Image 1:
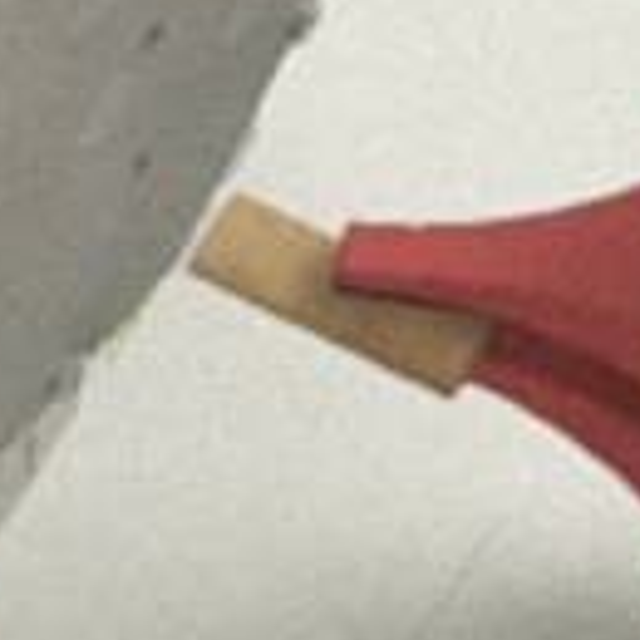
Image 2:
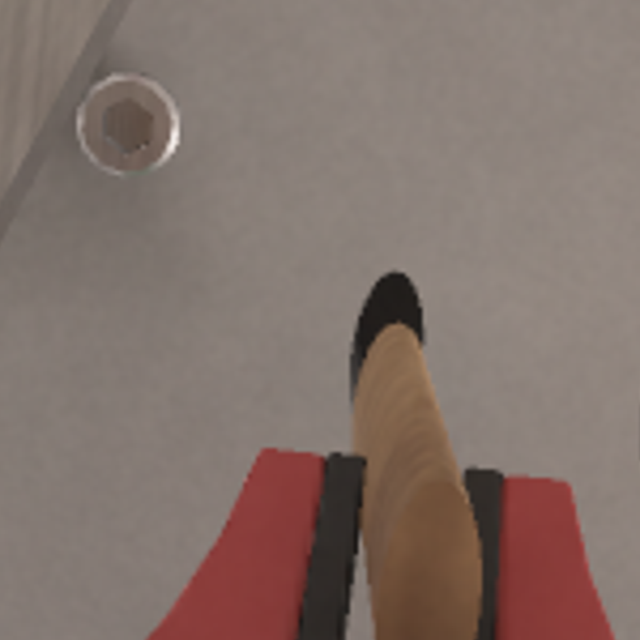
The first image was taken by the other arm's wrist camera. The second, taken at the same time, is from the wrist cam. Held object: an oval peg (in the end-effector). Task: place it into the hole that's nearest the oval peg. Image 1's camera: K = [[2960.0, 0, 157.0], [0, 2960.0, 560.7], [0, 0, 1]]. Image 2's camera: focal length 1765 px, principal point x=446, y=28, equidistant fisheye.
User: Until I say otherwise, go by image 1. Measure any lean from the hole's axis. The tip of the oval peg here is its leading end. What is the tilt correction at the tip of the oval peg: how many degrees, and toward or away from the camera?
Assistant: 4° toward the camera

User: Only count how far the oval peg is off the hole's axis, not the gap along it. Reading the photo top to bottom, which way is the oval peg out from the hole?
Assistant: Toward the top

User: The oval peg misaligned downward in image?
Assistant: No

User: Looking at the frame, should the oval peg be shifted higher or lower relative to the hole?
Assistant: Lower
